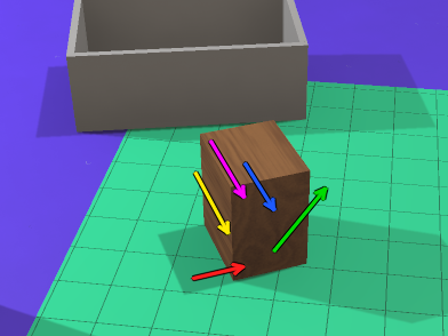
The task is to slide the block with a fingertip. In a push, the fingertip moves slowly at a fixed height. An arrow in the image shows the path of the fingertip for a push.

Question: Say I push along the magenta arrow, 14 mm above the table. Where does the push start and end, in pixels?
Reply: From (211, 141) to (243, 196)

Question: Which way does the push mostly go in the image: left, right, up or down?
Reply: down

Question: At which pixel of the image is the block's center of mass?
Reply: (253, 199)

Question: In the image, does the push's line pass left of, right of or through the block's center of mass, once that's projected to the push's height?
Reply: Through it

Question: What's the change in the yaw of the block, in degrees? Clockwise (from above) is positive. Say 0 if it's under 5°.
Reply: 0
